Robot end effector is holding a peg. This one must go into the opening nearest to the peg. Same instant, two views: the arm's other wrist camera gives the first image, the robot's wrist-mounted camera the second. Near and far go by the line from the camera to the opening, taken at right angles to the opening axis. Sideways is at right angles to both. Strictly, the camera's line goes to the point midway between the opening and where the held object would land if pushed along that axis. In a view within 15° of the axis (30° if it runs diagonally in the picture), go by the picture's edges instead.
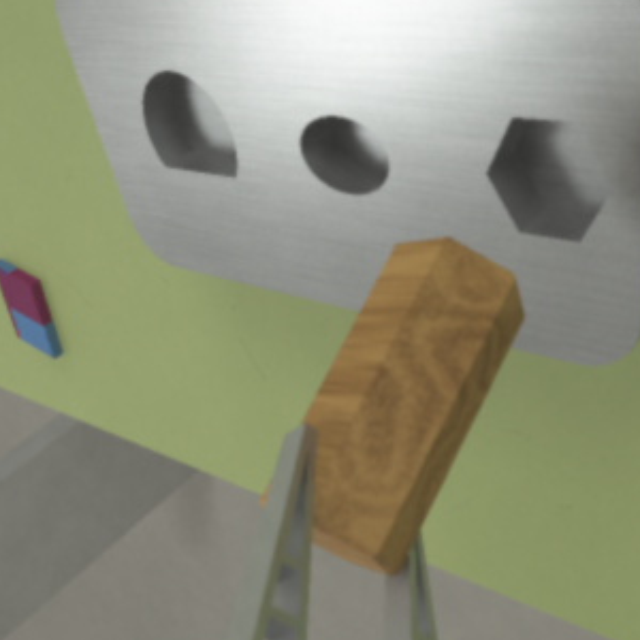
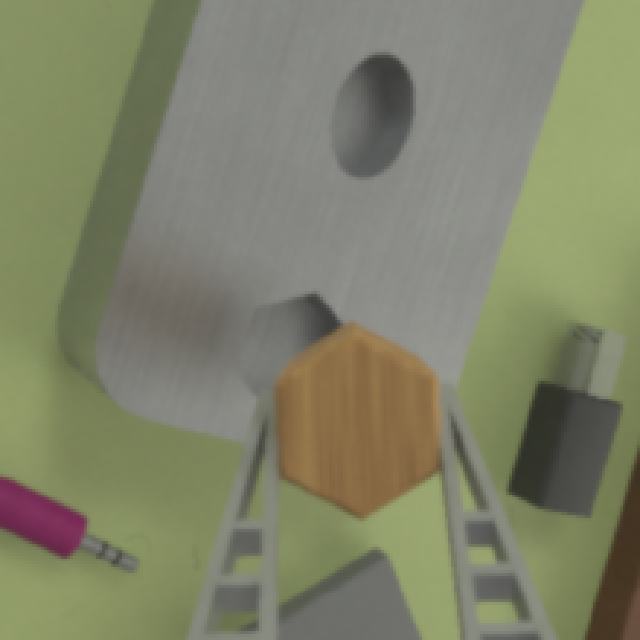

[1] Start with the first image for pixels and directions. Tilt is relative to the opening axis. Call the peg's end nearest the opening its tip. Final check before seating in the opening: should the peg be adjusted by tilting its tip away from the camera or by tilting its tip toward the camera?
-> It should be adjusted by tilting its tip 18° away from the camera.
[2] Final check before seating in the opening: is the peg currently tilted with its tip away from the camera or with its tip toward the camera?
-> It is tilted with its tip 18° toward the camera.
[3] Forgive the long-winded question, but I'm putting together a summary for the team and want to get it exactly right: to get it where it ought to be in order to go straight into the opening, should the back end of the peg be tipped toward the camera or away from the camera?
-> Toward
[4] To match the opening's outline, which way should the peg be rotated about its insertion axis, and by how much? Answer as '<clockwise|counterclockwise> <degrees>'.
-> clockwise 20
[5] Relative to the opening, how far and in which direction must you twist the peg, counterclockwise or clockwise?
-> Twist it 20° clockwise.
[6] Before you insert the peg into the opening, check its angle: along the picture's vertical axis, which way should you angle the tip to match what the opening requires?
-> Down
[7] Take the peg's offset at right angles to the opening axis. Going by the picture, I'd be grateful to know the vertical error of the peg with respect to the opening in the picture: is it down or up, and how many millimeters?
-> Down, 2.5 mm
